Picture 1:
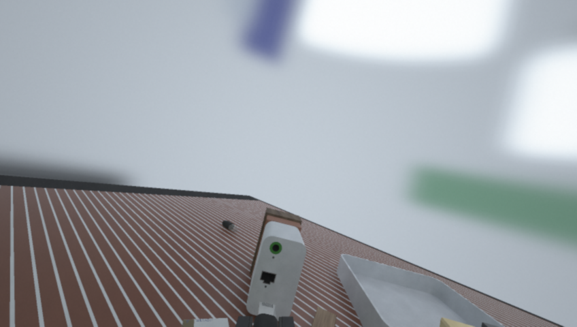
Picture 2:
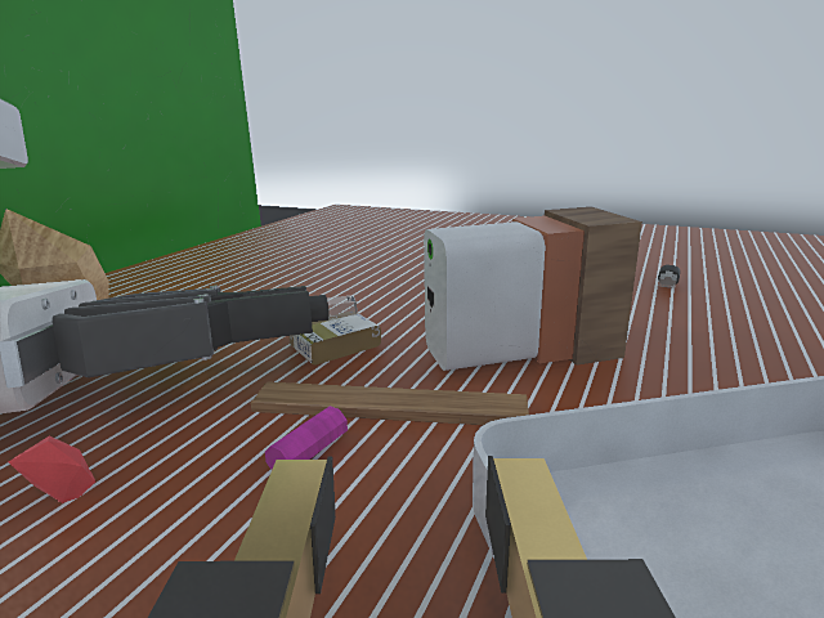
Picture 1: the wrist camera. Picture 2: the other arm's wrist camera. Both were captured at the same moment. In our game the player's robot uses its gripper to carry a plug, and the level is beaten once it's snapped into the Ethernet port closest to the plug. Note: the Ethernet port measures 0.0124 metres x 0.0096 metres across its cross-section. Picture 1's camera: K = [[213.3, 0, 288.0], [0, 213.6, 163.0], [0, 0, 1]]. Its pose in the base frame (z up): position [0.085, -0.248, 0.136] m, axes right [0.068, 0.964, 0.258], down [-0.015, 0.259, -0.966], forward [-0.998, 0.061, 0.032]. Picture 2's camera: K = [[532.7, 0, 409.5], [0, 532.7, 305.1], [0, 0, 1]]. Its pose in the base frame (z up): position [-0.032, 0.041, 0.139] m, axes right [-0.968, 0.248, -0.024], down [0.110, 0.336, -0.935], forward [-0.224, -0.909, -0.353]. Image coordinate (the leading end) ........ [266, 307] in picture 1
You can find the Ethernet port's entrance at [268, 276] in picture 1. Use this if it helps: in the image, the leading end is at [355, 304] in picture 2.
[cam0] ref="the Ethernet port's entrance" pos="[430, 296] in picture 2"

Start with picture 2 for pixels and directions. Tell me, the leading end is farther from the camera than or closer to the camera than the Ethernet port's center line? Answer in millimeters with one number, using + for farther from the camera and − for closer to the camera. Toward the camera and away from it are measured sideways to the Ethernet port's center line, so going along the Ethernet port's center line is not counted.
0.0

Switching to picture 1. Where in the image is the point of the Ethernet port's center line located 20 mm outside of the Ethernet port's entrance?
[267, 289]

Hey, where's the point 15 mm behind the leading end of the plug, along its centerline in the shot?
[265, 323]

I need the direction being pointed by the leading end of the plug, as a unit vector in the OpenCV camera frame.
[-0.07, 0.02, 1.00]

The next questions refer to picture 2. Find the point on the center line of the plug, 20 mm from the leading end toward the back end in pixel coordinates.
[317, 308]

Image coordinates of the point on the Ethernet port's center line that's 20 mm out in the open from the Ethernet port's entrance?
[395, 300]

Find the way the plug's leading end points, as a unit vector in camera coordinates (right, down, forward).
[0.97, -0.11, 0.22]

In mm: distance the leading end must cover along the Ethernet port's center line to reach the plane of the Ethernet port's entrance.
42.3 mm

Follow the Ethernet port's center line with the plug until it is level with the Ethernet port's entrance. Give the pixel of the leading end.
[430, 295]

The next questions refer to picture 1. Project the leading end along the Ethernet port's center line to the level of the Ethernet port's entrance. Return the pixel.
[268, 276]

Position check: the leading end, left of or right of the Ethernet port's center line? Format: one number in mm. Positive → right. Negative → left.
0.0

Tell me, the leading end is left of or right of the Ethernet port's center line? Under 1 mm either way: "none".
none
